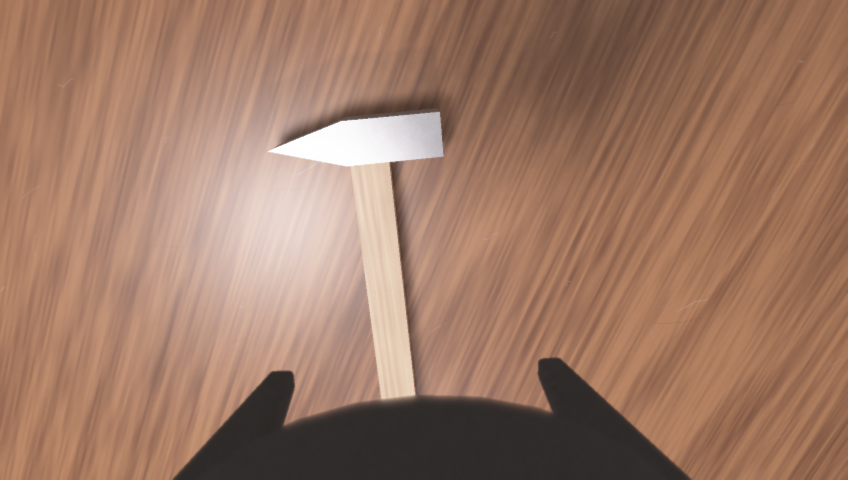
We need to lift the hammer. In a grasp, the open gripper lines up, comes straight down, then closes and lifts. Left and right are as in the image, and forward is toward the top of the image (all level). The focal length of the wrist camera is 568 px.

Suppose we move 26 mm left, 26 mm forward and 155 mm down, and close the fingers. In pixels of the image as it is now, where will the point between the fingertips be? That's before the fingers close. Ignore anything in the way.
(357, 169)

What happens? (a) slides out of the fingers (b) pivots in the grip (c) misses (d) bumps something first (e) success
e

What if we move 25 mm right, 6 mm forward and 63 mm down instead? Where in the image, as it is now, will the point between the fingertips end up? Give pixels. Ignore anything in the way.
(480, 267)

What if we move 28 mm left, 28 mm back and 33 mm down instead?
(330, 397)
